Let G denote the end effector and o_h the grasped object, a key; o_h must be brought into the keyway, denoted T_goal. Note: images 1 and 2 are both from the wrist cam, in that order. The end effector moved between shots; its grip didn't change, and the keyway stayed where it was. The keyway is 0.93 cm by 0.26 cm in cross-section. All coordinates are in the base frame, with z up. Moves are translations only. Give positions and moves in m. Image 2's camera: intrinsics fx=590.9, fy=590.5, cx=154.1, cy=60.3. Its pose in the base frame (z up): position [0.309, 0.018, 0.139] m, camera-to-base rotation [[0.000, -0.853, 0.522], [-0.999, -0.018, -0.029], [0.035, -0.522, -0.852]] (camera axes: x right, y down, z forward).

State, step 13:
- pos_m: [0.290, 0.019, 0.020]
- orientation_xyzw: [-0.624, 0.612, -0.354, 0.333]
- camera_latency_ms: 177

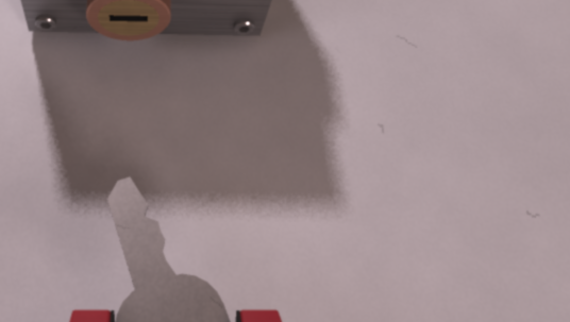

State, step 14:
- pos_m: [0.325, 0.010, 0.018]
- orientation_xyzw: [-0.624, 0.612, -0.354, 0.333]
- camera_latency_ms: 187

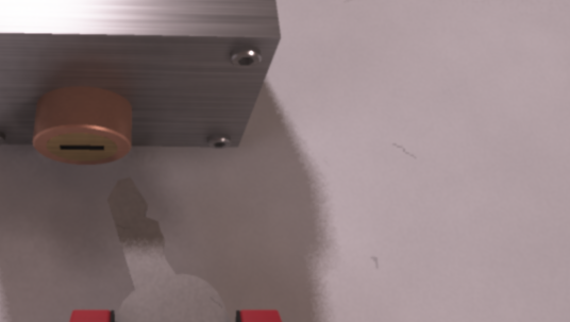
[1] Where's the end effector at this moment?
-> [0.325, 0.010, 0.018]
